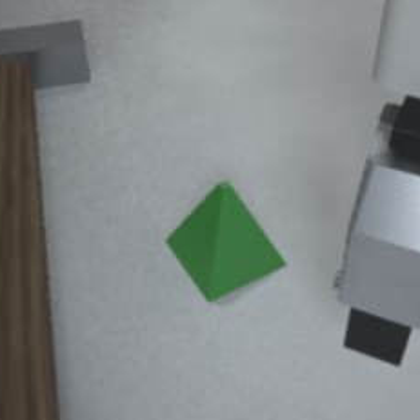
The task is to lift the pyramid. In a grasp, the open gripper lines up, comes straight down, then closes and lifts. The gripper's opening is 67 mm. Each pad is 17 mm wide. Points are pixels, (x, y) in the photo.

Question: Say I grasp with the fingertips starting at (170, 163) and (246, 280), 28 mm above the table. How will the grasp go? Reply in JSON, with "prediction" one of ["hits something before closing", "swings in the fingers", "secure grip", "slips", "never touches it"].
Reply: {"prediction": "secure grip"}
